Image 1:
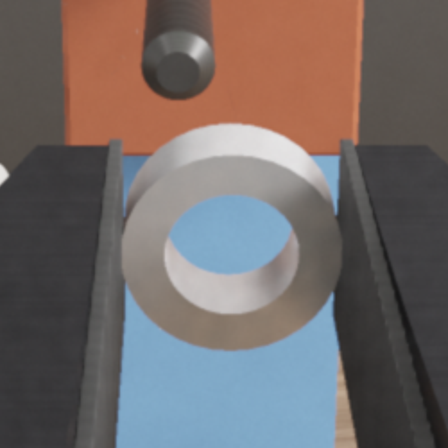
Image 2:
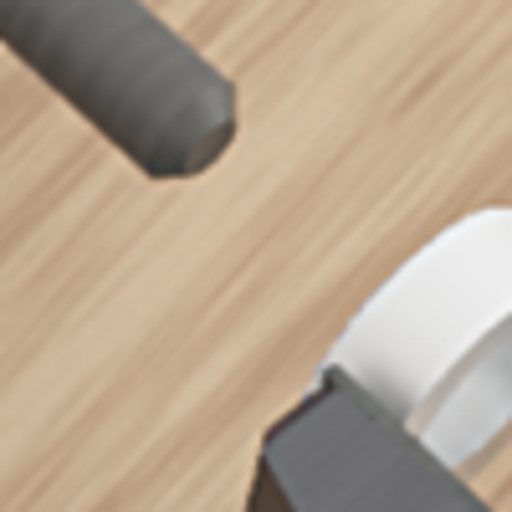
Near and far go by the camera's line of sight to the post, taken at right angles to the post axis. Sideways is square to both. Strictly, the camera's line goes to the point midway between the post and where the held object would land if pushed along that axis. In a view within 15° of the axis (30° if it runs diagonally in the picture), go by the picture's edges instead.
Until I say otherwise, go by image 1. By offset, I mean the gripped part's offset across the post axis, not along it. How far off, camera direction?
8.5 mm too far from the camera.
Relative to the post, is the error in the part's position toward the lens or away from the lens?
Away from the lens
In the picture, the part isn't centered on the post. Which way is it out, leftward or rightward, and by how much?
Rightward, 4.1 mm
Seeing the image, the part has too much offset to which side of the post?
The right
